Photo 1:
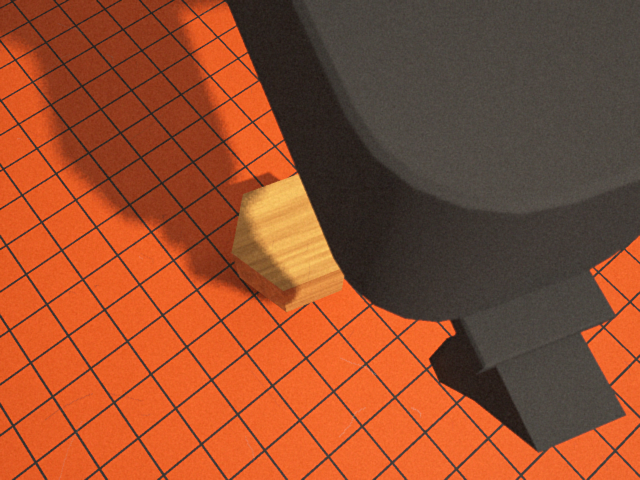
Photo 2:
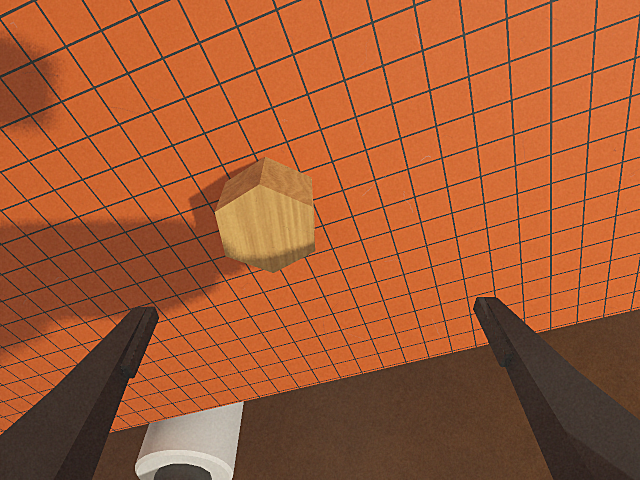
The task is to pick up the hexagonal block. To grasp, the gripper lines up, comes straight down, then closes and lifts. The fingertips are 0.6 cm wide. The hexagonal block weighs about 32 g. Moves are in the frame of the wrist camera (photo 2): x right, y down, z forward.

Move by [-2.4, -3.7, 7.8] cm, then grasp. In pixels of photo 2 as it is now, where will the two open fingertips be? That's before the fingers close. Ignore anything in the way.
[175, 214] and [370, 209]

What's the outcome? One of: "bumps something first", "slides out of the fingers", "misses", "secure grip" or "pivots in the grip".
secure grip

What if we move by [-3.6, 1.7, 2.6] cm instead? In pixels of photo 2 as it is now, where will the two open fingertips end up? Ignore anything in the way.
[94, 343] and [357, 335]

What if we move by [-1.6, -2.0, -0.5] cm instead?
[98, 250] and [429, 241]

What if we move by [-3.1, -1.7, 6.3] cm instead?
[148, 253] and [359, 247]

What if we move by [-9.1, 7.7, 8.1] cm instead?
[51, 426] and [244, 419]

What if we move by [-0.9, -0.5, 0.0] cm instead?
[131, 294] and [447, 285]

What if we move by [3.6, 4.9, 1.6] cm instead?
[275, 438] and [554, 428]

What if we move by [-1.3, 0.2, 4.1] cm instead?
[167, 298] and [405, 291]
